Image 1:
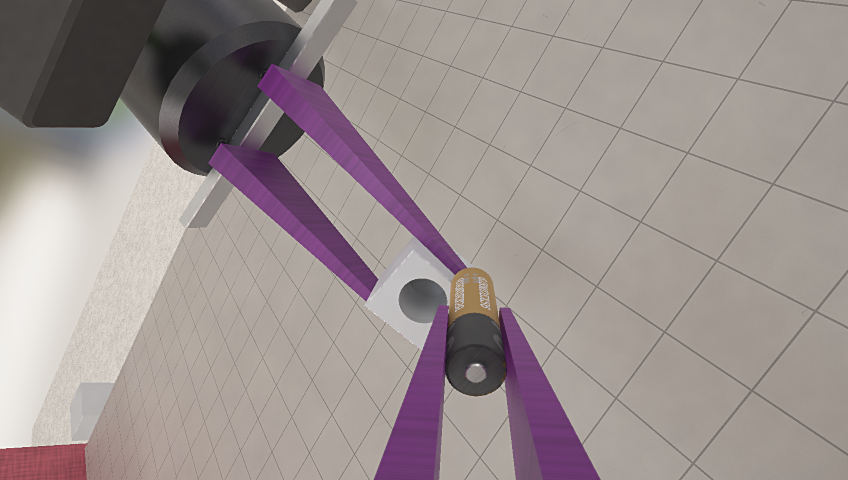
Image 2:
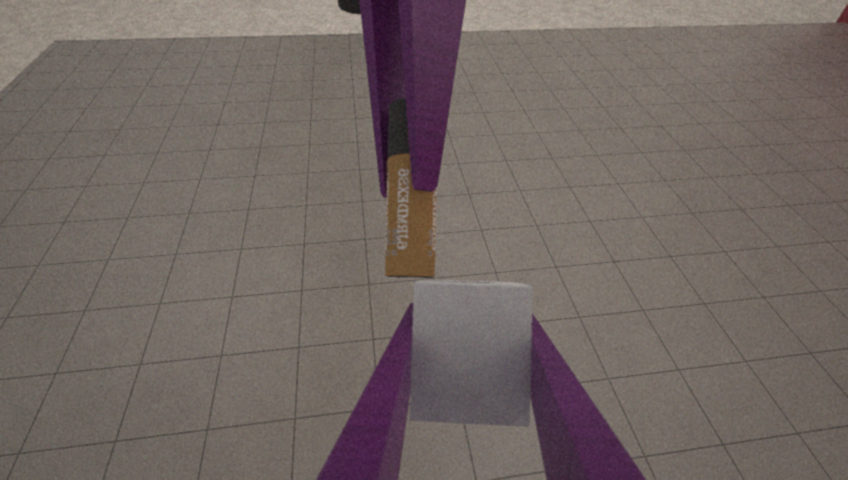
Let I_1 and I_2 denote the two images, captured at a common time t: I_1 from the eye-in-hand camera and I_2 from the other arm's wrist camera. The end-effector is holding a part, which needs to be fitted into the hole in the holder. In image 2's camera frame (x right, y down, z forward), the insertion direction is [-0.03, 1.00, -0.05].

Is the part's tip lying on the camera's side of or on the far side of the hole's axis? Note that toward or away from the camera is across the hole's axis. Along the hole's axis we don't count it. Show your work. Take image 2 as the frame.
Image 2: tip at (409, 277), hole at (464, 281)
Image 1: tip at (472, 287), hole at (422, 301)
Let g be the gap along the axis, d the offset away from image 2's camera, and s the offset to the right in image 2
s ≈ -15.0 mm
In image 2 it looks 0.7 mm out along the axis: 1.0 g + 0.02 d = 0.7
In image 1 it looks 14.6 mm across the axis (right is positive): 0.92 d - 0.4 s = 14.6
Solving: g = 0.5 mm, d = 9.3 mm
So: far side
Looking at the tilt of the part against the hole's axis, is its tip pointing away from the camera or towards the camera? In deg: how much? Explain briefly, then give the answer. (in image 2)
If it were straight, the part would be seen about 89° from end-on
It's seen about 91° from end-on
Its tail end leans 91 - 89 = 2° away from the camera, so its tip points towards the camera
So: towards, 2°
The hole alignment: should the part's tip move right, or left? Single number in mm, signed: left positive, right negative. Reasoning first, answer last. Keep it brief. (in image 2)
Tip at (409, 277), hole at (464, 281)
Gap along the axis ≈ 0.6 mm
Pushed straight in, it lands at (409, 279)
Its miss has a component of 54.5 px left
Scale that way ≈ 3.64 px/mm
Offset = 54.5 / 3.64 = 15.0 mm
So: -15.0
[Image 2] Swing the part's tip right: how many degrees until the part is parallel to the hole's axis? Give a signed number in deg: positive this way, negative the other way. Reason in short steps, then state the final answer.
Tip at (409, 277)
20 mm back along its center line: (411, 207)
If it were straight, that would be at (412, 207)
The difference has a component of 1.0 px left
At about 3.47 px/mm, that's 1.0 / 3.47 = 0.3 mm
Its tail end leans asin(0.3 / 20) = 1° that way, so its tip points right
So: -1
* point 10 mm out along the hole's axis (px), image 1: (419, 314)
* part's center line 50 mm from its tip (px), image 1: (475, 371)
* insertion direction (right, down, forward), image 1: [0.10, -0.30, 0.95]
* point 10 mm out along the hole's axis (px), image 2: (465, 244)
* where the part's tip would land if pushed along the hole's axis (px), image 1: (472, 286)
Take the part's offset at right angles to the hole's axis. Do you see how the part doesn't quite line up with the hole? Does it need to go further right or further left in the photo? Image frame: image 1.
It needs to go further left.
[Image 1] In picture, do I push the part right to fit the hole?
No
